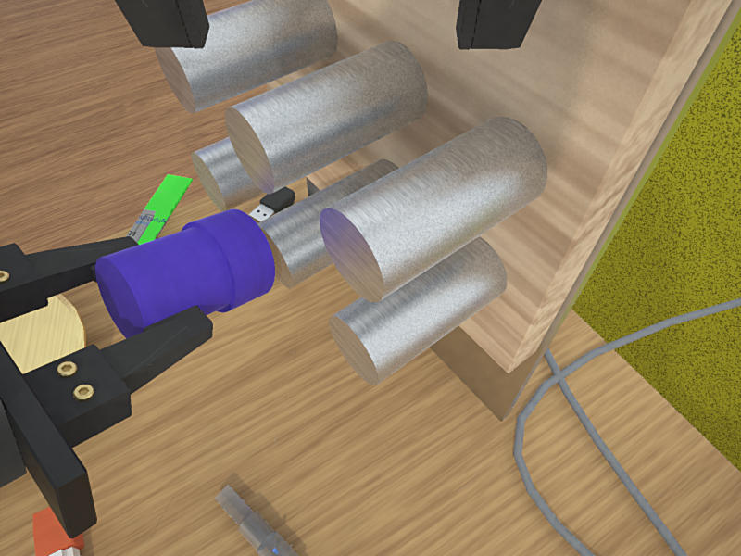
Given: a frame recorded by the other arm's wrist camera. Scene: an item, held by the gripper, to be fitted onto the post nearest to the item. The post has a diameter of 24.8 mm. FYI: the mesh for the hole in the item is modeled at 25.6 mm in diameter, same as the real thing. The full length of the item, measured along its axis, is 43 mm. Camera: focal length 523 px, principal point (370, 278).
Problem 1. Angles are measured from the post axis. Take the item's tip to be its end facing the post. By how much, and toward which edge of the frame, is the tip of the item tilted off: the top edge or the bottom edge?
6° toward the bottom edge
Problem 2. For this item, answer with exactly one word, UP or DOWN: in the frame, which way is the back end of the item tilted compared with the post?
UP
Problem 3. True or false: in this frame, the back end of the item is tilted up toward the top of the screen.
True
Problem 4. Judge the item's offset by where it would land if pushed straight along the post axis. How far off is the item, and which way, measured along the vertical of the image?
5.5 mm toward the top
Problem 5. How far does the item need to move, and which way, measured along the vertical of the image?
5.5 mm toward the bottom
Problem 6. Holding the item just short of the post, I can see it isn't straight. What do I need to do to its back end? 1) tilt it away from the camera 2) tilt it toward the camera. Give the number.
1
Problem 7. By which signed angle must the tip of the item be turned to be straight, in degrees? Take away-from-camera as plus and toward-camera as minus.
-18°
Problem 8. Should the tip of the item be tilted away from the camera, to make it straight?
No
